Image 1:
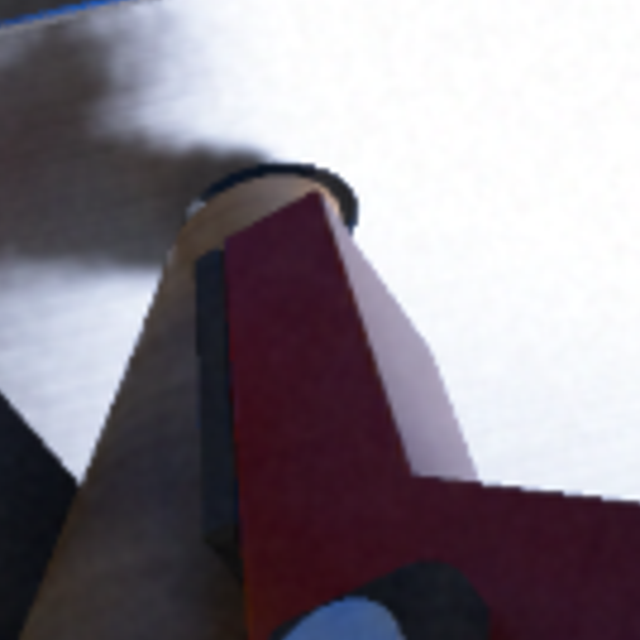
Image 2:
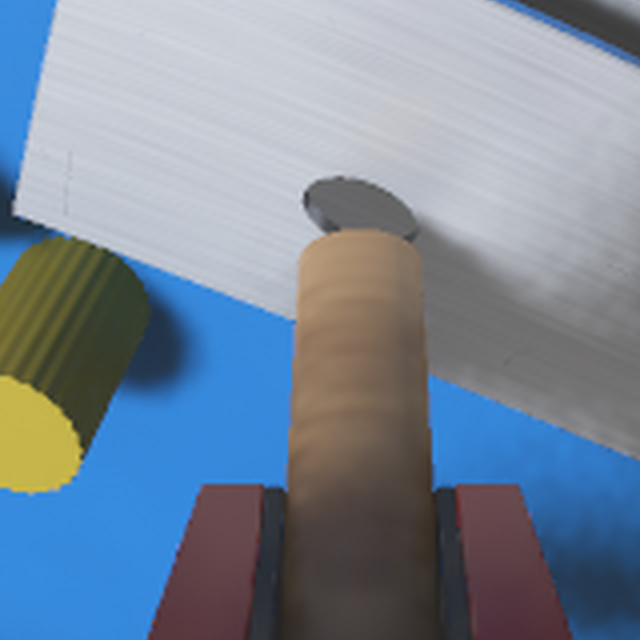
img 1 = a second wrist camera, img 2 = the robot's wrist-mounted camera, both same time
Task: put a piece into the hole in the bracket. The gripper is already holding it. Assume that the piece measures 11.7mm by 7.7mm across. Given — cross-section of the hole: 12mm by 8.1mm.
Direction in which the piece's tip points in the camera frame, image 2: [0.00, -0.76, 0.65]
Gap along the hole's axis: 0.56 cm
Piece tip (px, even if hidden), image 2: (360, 258)

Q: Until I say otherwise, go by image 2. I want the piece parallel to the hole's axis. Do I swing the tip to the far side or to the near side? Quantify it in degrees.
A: Far side, 1 degree

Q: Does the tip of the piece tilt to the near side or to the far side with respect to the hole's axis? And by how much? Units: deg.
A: Near side, 1 degree

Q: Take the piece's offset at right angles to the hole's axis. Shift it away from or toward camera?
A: Toward
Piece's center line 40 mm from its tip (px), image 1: (168, 554)
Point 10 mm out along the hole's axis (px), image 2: (341, 273)

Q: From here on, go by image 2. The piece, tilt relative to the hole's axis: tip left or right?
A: Left

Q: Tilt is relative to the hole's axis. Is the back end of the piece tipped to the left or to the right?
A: right
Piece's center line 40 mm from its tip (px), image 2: (360, 609)
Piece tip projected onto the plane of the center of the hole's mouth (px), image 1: (248, 215)
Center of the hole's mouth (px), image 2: (360, 215)
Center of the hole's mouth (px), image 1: (270, 223)
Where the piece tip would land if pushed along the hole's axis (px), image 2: (369, 226)
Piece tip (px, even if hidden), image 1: (255, 241)
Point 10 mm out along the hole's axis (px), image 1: (285, 271)

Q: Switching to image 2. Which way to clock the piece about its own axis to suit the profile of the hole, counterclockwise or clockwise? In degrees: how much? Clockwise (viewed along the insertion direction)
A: Clockwise, 20 degrees

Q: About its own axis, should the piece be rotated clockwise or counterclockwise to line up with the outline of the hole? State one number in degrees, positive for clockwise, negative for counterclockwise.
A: 20

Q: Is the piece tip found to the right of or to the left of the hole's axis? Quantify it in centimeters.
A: Right, 0.12 cm

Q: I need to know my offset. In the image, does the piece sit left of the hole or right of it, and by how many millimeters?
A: Right of it, 1.2 mm
